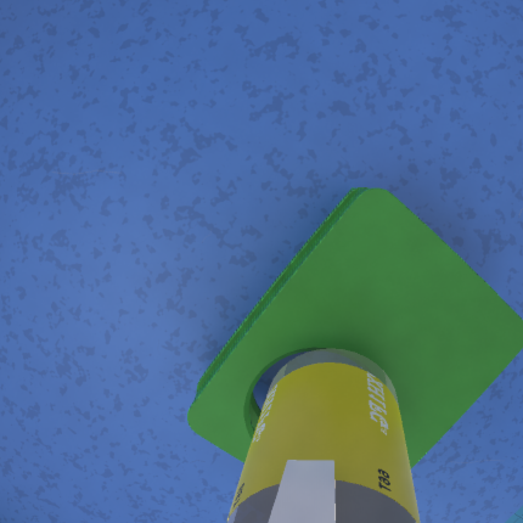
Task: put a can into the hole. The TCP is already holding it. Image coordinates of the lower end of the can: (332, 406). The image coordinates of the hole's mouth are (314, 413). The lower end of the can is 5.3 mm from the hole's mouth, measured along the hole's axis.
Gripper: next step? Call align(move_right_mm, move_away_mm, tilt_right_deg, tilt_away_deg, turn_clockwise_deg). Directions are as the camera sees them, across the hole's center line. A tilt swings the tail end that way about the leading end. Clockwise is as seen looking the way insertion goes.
align(-7.4, 4.5, 9, -1, 0)
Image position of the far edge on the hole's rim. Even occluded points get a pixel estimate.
(326, 465)
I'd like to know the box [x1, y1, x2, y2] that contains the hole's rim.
[249, 352, 378, 467]
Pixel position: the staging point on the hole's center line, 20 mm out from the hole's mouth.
(319, 439)
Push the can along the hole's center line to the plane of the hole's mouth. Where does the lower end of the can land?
(330, 400)
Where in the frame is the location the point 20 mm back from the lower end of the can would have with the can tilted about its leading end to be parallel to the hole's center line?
(338, 432)
